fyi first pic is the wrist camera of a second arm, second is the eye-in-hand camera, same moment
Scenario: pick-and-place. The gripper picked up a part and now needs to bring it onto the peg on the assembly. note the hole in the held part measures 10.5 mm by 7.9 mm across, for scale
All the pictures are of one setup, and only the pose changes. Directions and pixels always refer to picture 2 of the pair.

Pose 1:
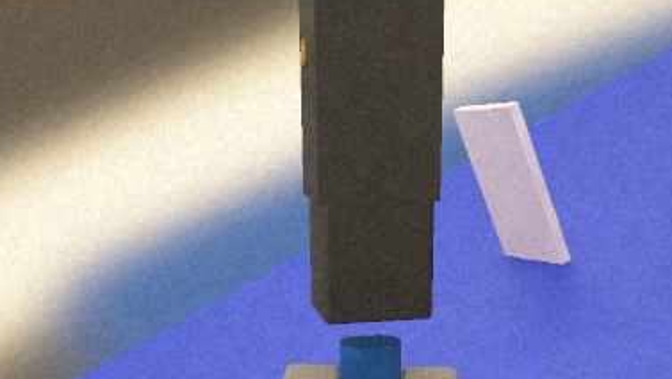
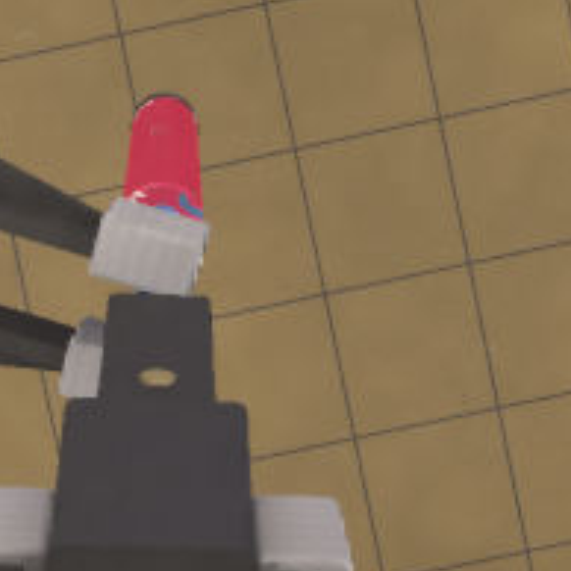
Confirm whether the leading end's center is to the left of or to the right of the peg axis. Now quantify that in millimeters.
0 mm
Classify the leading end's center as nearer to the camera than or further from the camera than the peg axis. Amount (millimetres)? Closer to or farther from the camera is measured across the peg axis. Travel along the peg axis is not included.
0 mm
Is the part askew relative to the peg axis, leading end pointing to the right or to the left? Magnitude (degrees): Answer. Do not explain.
0 deg
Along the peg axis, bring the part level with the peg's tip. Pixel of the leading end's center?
(158, 341)

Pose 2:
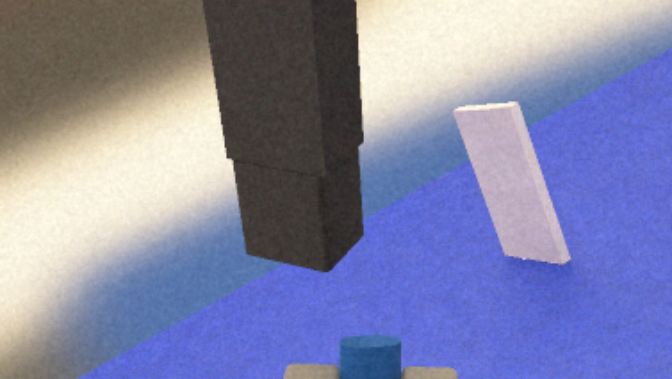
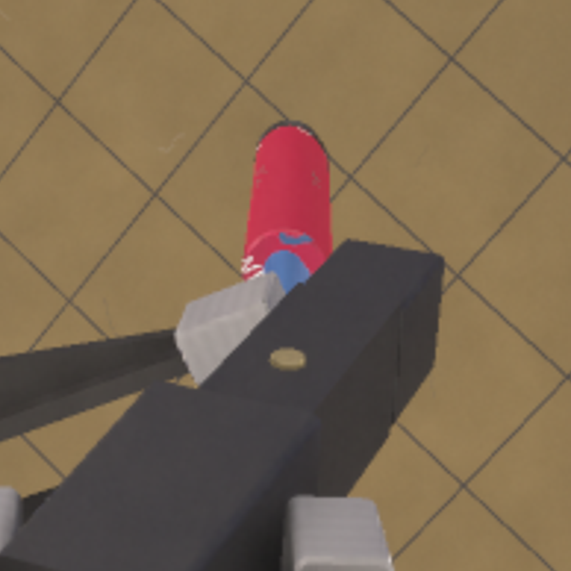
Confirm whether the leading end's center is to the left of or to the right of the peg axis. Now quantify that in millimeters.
15 mm right
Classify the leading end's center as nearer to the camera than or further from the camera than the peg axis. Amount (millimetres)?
17 mm nearer
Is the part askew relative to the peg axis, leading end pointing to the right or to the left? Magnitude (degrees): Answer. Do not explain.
21 deg right
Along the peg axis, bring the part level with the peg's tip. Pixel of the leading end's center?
(385, 278)

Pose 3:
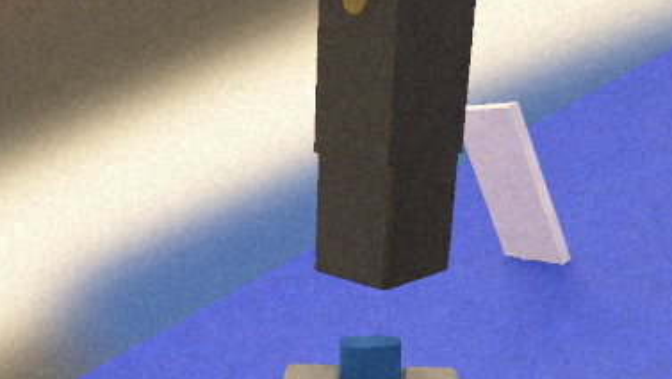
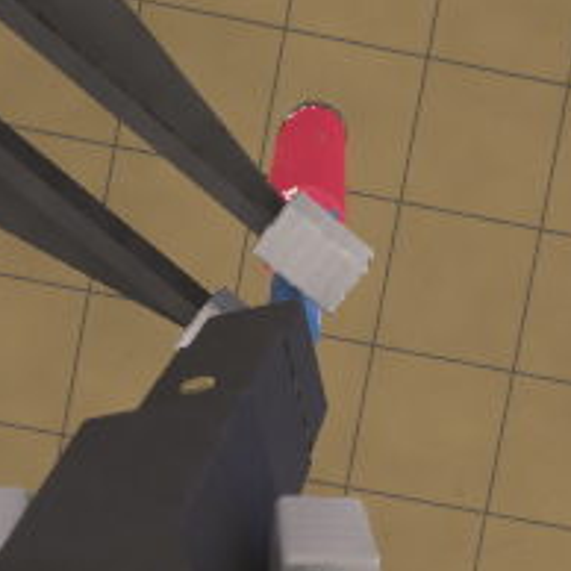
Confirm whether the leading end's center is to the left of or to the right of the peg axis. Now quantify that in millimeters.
3 mm left
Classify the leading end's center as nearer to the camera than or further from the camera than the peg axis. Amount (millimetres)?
0 mm
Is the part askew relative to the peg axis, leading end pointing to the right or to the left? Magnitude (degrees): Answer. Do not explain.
6 deg right
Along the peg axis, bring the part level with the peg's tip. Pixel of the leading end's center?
(270, 339)
